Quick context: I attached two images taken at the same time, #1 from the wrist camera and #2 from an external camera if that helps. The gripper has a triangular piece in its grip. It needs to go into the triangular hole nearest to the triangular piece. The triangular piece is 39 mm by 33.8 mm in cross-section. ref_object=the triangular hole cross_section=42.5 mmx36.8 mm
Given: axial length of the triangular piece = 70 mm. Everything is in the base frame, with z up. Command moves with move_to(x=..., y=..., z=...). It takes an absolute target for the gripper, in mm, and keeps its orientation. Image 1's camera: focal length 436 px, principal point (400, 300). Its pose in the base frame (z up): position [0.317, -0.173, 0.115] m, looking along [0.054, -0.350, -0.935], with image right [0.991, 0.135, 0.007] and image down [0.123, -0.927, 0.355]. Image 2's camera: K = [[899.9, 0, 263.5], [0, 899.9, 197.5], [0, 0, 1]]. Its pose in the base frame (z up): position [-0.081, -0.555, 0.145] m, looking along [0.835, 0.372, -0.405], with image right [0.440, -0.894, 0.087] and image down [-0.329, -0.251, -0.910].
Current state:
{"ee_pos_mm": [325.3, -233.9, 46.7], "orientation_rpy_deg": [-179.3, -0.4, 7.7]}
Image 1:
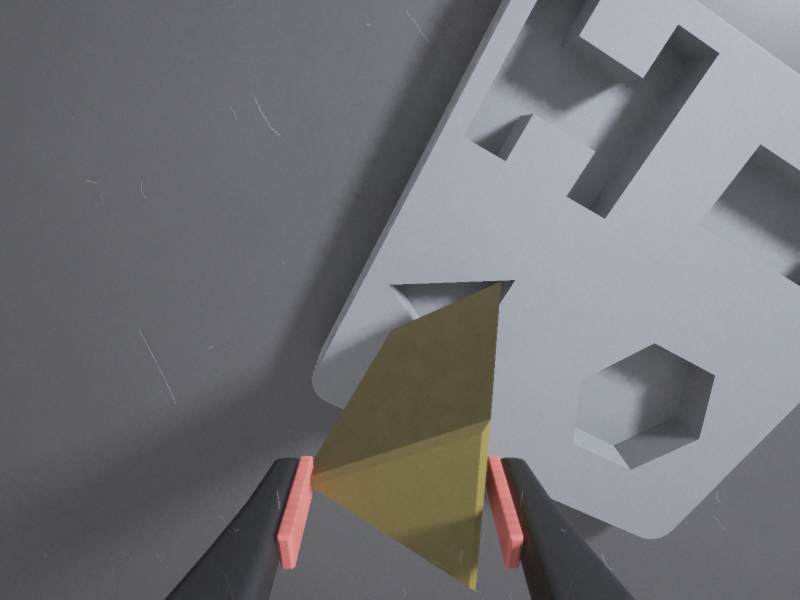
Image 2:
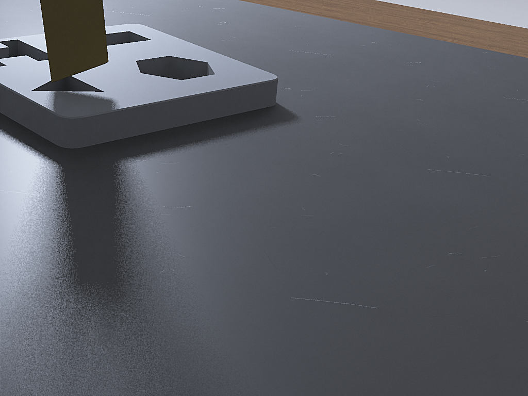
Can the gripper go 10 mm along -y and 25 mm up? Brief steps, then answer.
Now at [325.3, -233.9, 46.7]
Move by [0.0, -10.0, 25.0]
x: 325.3 + 0.0 = 325.3
y: -233.9 - 10.0 = -243.9
z: 46.7 + 25.0 = 71.7
Answer: move_to(x=325.3, y=-243.9, z=71.7)
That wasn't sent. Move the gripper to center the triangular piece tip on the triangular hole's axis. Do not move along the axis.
move_to(x=323.6, y=-232.3, z=46.7)
